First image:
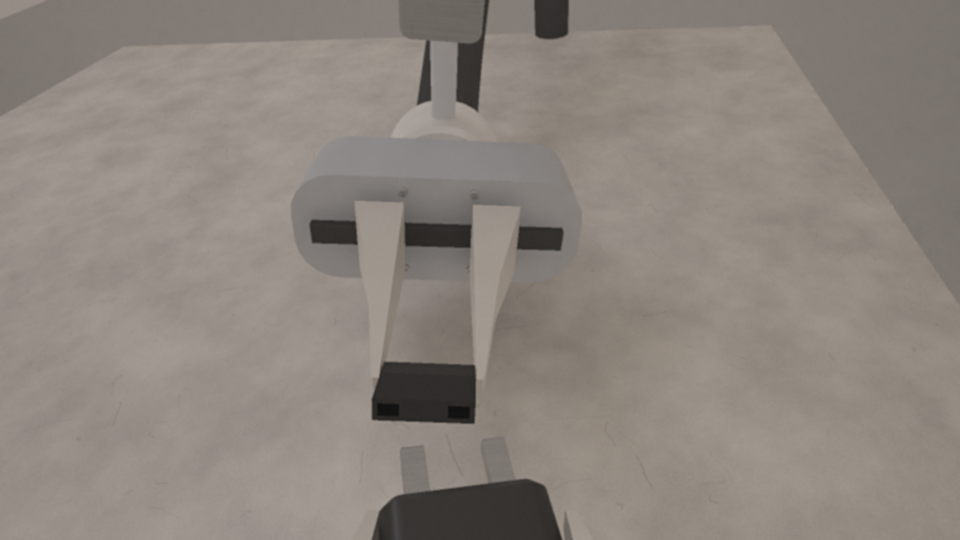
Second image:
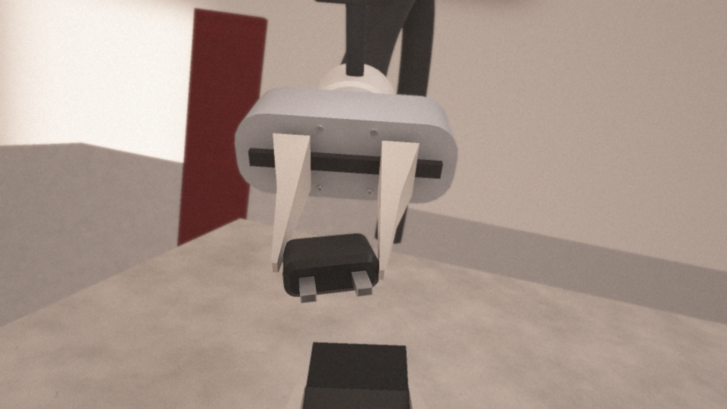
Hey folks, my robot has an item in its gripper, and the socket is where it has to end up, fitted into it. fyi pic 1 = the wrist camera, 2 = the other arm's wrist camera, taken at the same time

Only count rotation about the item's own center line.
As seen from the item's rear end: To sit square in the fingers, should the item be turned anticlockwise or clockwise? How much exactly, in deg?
Anticlockwise, 6°
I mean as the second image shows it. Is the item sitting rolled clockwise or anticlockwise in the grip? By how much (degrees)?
Anticlockwise, 6°
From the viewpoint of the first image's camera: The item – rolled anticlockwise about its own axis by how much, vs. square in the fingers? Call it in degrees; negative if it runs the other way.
-6
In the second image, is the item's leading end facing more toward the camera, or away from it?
Toward
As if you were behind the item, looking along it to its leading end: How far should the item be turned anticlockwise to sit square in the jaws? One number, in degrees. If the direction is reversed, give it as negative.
6
